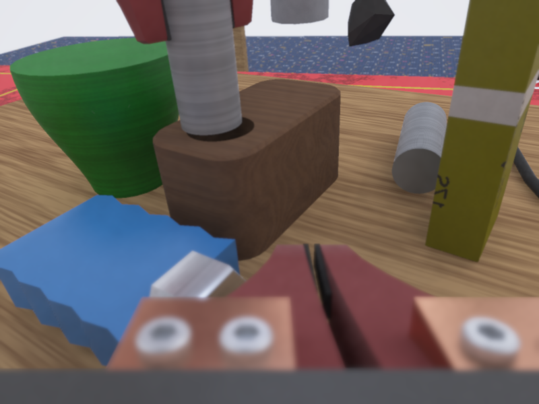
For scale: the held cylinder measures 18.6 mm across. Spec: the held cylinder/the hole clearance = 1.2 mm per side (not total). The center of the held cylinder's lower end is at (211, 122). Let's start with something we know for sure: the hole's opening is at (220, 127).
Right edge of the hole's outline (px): (254, 123)
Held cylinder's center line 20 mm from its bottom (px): (202, 55)
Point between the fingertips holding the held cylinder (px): (198, 34)
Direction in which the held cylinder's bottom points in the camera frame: [0.06, 0.84, 0.53]
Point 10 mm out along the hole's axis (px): (216, 95)
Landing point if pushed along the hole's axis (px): (212, 127)
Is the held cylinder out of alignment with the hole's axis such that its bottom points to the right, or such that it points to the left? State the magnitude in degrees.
0°
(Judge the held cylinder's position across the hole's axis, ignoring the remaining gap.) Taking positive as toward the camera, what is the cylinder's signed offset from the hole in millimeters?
-1.3 mm
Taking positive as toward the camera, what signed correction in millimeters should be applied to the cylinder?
+1.3 mm
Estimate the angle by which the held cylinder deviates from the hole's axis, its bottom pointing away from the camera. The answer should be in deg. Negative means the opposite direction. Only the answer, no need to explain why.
0
